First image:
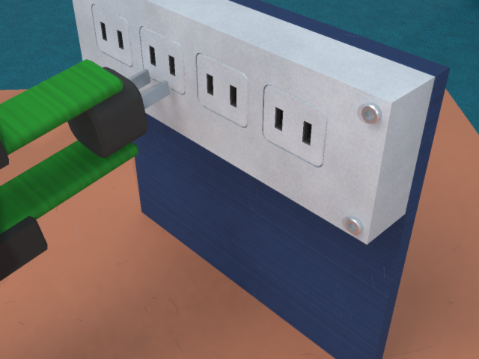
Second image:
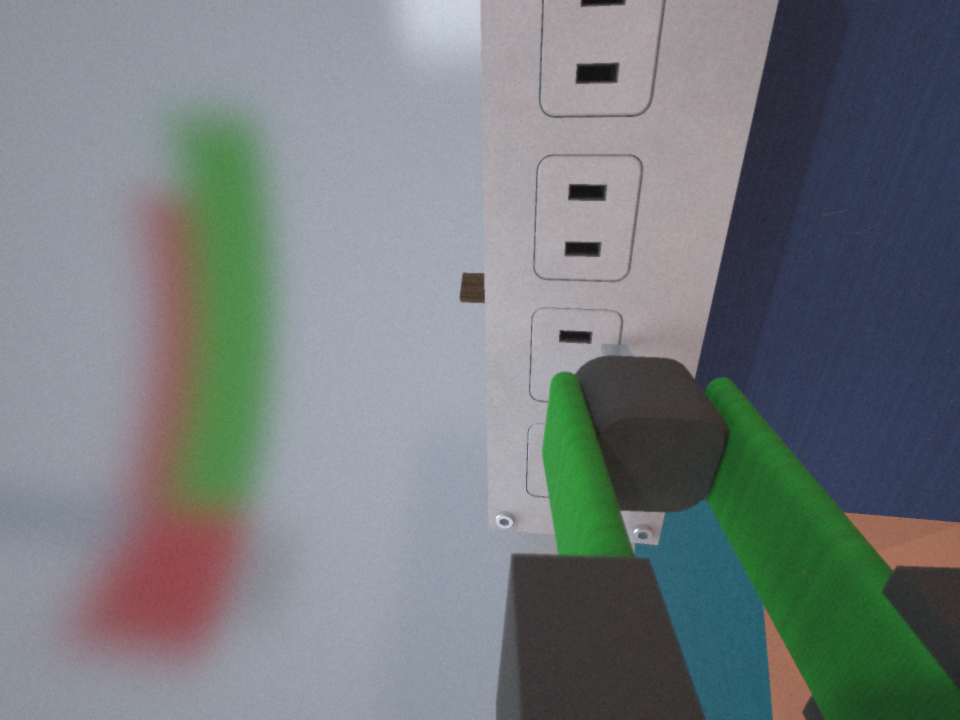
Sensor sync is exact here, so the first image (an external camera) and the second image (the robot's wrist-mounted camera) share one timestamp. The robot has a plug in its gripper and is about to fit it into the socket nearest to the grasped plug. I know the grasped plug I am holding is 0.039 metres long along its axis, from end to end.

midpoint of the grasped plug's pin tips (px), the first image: (158, 81)
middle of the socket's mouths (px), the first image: (162, 60)
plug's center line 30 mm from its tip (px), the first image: (99, 115)
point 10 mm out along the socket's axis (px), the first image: (142, 68)
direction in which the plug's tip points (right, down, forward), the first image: [0.71, -0.53, 0.47]
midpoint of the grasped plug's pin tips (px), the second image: (609, 368)
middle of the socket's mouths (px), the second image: (573, 358)
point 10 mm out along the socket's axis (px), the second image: (574, 378)
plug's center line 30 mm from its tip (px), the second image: (641, 439)
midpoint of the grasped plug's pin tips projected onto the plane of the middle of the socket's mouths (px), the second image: (608, 365)
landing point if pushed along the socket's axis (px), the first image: (161, 79)

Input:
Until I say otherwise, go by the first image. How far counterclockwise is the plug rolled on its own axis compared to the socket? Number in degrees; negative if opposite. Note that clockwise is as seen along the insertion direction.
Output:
-3.4

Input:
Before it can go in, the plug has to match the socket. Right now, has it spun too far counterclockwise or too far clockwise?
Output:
clockwise

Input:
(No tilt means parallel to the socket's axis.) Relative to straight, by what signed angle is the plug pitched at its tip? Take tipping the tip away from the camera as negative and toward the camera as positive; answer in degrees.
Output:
+4.1°

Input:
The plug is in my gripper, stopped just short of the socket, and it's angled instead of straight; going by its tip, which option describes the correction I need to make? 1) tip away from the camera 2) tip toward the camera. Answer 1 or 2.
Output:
1

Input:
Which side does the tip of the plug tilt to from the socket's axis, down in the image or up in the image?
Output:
up

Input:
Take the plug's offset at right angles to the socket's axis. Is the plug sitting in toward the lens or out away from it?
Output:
out
